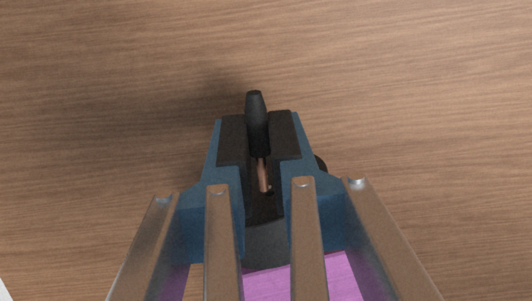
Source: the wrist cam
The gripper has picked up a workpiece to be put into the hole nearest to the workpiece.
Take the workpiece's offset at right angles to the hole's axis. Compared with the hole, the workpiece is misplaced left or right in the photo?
Left
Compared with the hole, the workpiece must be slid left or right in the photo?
Right
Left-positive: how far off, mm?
1.8 mm
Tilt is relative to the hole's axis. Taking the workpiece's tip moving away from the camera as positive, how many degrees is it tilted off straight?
2.9°
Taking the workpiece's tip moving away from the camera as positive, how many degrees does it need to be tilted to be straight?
-2.9°
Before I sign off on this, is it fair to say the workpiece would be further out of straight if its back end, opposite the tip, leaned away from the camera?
No
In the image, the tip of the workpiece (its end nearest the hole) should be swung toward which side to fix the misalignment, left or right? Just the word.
right
